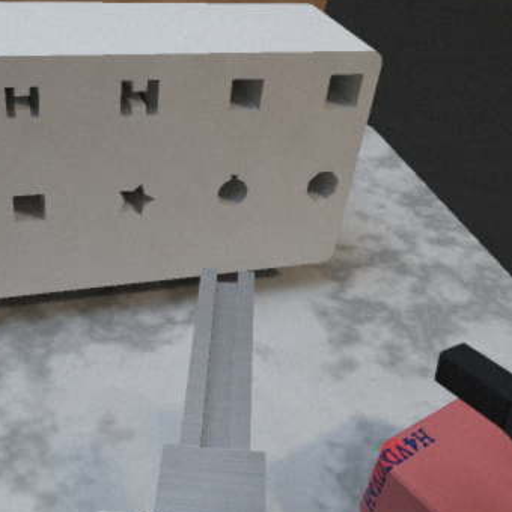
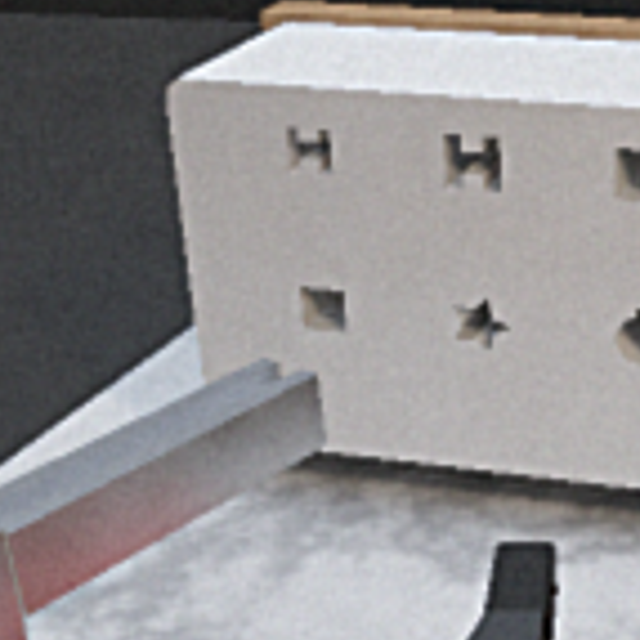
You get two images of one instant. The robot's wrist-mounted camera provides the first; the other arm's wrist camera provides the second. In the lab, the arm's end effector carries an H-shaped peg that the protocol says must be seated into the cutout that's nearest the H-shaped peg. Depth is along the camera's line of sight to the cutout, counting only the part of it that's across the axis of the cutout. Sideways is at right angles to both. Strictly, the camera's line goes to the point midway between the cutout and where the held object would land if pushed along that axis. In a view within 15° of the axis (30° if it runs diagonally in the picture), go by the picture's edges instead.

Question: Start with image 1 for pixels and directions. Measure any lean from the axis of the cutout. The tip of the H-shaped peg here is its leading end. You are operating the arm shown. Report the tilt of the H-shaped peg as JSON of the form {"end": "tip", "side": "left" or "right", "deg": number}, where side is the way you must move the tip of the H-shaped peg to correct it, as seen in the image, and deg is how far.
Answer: {"end": "tip", "side": "left", "deg": 19}
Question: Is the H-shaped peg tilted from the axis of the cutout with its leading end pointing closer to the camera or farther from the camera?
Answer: farther
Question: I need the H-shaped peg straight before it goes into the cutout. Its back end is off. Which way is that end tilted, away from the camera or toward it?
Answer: Toward the camera.
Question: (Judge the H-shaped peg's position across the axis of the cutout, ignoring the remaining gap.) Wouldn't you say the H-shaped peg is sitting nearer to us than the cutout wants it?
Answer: No
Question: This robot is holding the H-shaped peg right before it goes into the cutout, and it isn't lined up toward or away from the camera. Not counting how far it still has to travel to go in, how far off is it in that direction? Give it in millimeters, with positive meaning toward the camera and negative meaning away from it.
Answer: -7.8 mm
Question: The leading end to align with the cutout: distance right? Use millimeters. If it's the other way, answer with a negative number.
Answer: 4.4
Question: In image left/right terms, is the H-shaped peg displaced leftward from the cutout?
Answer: Yes
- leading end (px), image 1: (226, 290)
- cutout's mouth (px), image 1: (139, 99)
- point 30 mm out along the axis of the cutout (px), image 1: (164, 142)
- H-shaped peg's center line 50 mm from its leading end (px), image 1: (213, 468)
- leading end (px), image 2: (294, 400)
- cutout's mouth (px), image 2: (472, 163)
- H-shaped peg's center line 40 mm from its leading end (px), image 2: (64, 523)
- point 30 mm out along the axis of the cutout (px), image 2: (421, 214)
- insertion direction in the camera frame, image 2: [0.21, -0.38, 0.90]
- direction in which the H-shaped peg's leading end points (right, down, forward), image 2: [0.56, -0.32, 0.77]
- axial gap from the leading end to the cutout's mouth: 86.4 mm
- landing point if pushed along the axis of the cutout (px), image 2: (474, 204)
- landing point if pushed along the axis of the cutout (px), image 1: (138, 126)
